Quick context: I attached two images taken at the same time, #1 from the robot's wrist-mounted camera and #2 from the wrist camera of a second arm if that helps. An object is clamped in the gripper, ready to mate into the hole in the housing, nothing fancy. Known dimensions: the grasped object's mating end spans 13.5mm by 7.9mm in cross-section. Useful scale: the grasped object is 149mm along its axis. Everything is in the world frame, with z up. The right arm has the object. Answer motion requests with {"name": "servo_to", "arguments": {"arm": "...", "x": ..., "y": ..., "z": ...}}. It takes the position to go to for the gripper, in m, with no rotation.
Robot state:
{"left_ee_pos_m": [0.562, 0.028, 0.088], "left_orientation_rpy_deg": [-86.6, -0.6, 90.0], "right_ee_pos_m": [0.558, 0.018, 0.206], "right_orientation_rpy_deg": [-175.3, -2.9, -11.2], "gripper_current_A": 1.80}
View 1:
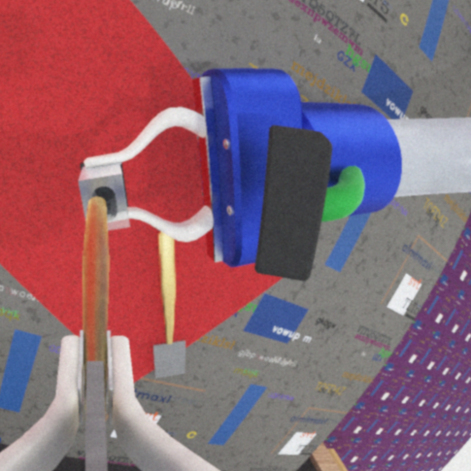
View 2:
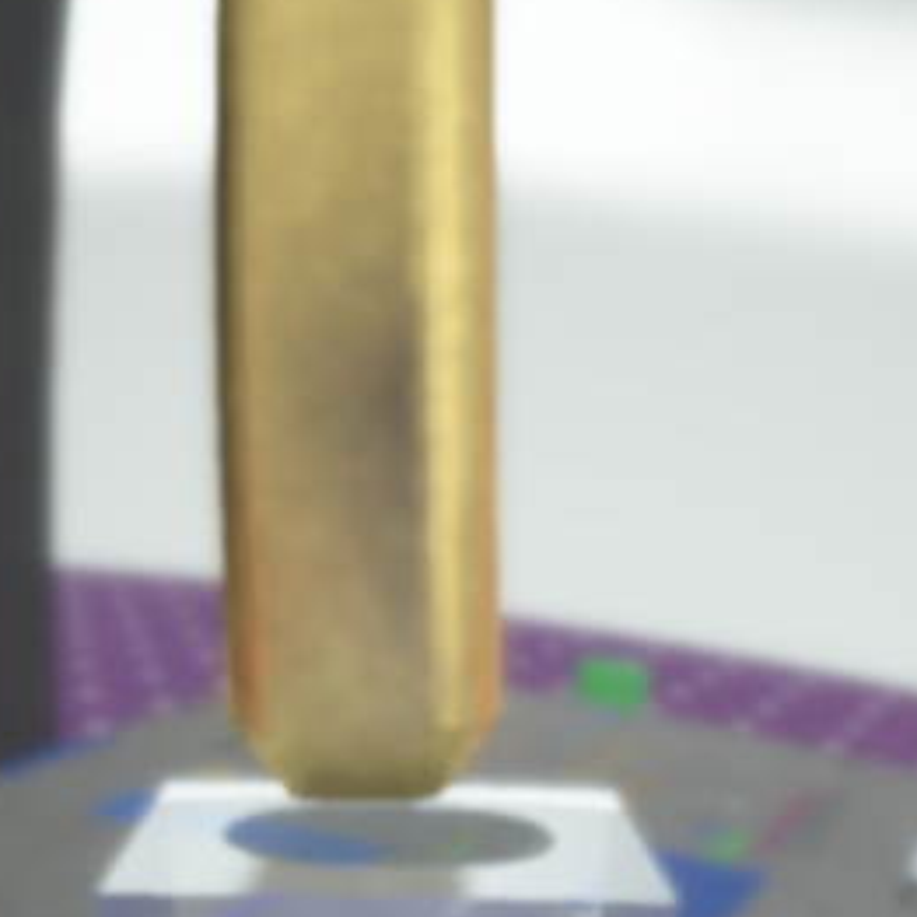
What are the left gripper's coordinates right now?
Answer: [0.562, 0.028, 0.088]
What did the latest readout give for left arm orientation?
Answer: [-86.6, -0.6, 90.0]
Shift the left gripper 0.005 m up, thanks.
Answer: {"name": "servo_to", "arguments": {"arm": "left", "x": 0.562, "y": 0.028, "z": 0.093}}
